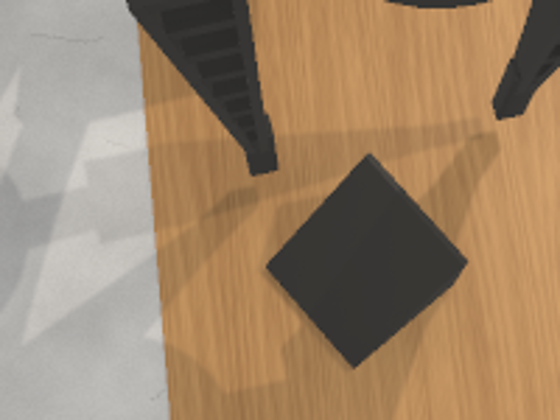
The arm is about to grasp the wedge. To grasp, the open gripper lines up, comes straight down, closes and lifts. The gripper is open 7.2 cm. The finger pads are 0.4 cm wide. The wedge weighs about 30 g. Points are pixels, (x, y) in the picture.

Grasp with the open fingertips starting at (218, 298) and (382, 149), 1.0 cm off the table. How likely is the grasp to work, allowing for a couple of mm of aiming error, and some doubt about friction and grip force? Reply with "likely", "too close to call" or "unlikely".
unlikely
